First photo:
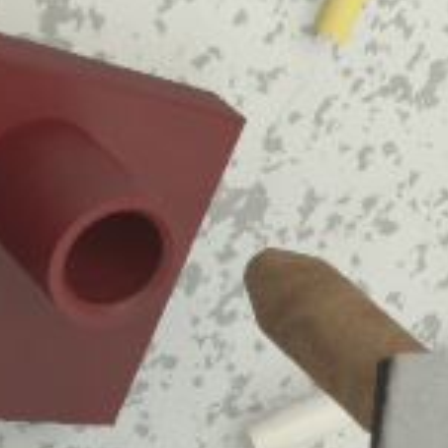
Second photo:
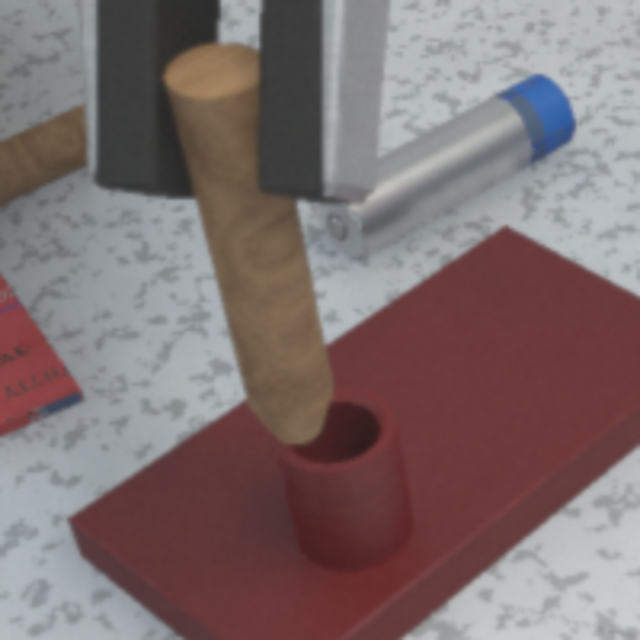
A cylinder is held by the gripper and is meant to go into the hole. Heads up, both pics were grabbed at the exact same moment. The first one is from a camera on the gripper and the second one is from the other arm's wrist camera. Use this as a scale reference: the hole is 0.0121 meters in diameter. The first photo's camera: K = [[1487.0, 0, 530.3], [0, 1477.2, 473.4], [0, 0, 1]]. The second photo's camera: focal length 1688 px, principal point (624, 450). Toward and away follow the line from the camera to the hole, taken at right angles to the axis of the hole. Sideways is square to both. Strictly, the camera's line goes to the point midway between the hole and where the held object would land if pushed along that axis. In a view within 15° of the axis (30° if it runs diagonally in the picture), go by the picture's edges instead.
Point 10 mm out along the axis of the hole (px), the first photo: (163, 308)
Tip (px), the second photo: (298, 428)
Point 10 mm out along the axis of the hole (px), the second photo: (322, 371)

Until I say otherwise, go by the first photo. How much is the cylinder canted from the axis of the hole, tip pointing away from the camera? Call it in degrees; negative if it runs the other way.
0

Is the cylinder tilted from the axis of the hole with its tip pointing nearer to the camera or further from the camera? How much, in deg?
0 deg
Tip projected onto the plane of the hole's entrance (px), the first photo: (212, 221)
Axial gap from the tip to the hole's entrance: 11 mm
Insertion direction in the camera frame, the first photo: [-0.63, -0.57, 0.52]
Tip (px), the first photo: (265, 270)
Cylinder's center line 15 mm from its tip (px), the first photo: (341, 339)
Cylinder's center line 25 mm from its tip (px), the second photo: (262, 267)
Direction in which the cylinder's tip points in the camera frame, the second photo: [0.03, 0.72, 0.70]
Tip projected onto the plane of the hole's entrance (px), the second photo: (313, 492)
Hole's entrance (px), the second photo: (334, 427)

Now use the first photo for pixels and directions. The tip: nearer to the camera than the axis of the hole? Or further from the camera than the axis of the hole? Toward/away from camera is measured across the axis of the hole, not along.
Further
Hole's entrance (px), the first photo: (118, 263)
